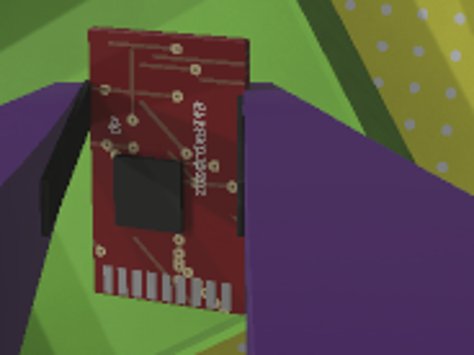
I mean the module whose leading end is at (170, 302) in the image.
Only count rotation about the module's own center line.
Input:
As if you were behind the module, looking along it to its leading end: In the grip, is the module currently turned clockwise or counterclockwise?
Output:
Clockwise

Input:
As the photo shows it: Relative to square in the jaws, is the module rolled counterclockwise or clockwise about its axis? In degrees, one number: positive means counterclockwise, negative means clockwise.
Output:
-19.7

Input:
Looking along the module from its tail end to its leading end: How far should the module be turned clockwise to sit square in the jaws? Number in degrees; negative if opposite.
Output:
-19.7
